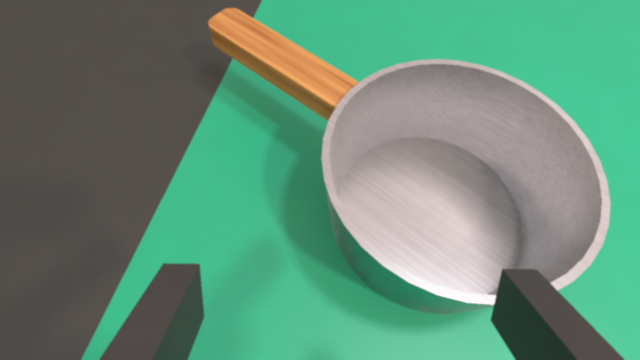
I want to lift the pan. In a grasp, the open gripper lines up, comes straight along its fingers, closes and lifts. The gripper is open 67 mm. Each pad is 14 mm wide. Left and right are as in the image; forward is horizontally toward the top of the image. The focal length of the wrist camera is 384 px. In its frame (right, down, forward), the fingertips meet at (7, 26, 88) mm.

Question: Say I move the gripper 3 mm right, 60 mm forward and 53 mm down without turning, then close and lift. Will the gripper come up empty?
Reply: Yes

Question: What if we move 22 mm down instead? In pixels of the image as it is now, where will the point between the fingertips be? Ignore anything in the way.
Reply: (342, 311)

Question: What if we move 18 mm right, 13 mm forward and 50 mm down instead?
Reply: (385, 290)

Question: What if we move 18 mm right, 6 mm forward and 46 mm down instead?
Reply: (389, 307)
